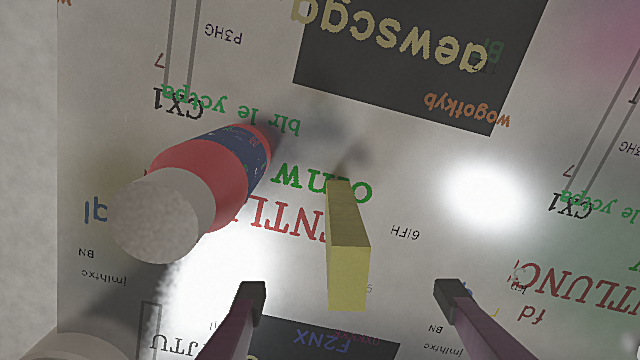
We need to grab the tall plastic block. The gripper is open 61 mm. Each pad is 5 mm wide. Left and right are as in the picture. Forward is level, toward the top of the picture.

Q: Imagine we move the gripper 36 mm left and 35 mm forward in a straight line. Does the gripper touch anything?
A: Yes
